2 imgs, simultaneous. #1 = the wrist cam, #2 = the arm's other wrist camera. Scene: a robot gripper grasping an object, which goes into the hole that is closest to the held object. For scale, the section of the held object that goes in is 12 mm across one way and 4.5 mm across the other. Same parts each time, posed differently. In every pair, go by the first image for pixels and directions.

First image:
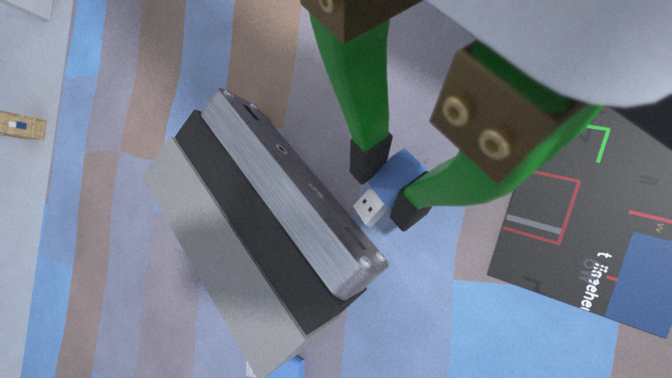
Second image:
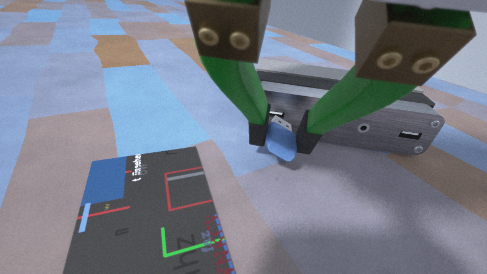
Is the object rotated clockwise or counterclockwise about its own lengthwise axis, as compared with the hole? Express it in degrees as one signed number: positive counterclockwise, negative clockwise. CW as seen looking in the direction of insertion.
-25
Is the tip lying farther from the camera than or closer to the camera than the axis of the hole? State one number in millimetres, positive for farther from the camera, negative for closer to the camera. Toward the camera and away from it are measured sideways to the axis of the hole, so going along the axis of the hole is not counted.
+2
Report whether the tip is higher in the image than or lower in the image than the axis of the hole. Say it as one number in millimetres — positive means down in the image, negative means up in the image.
-5
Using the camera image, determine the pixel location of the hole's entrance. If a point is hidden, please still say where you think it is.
x=355, y=238
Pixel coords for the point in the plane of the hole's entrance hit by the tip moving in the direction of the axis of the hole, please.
x=348, y=229

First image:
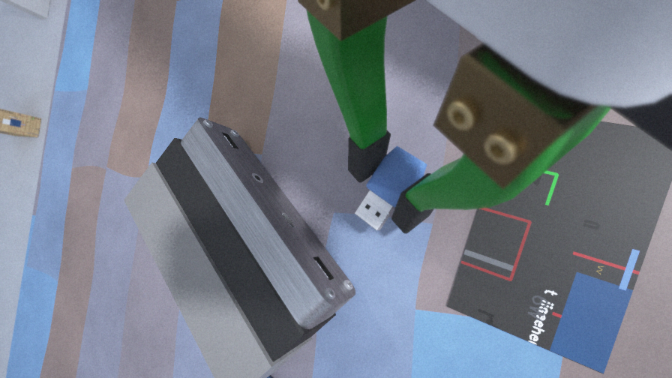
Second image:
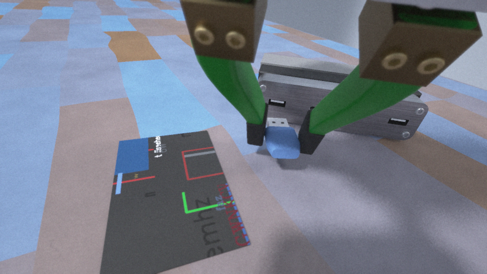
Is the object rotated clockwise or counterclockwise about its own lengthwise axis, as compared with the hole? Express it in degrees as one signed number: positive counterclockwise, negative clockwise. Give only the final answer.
0
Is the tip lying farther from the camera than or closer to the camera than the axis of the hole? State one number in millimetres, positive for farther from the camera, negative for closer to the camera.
-2
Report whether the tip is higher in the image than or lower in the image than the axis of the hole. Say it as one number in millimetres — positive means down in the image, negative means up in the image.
-2
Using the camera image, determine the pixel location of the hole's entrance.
x=323, y=267
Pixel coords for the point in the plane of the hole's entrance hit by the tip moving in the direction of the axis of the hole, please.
x=320, y=266
